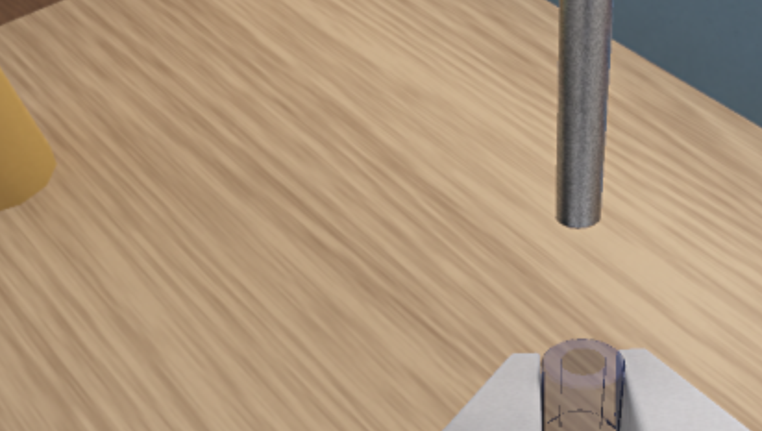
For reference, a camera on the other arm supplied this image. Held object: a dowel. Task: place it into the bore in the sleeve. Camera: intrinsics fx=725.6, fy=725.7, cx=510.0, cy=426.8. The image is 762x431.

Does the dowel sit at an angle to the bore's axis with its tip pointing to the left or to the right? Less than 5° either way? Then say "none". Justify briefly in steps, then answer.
Tip at (577, 220)
20 mm back along its center line: (584, 54)
If it were straight, that would be at (583, 56)
The difference has a component of 1.0 px to the right
At about 8.79 px/mm, that's 1.0 / 8.79 = 0.1 mm
Its rear end leans asin(0.1 / 20) = 0° that way
Answer: none
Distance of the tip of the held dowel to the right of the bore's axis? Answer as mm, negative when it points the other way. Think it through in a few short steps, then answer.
Tip at (577, 220), bore at (583, 361)
Gap along the axis ≈ 25.7 mm
Pushed straight in, it lands at (572, 375)
Its miss has a component of 9.9 px to the left
Scale that way ≈ 6.38 px/mm
Offset = 9.9 / 6.38 = 1.6 mm
Answer: -1.6
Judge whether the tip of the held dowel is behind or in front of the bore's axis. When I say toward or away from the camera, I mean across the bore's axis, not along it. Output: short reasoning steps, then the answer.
Tip at (577, 220), bore at (583, 361)
Gap along the axis ≈ 25.7 mm
Pushed straight in, it lands at (572, 375)
Its miss has a component of 14.3 px toward the viewer
Scale that way ≈ 3.82 px/mm
Offset = 14.3 / 3.82 = 3.7 mm
Answer: in front
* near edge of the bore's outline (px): (582, 375)
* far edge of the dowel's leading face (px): (578, 212)
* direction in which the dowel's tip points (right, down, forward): [0.02, 0.77, 0.64]
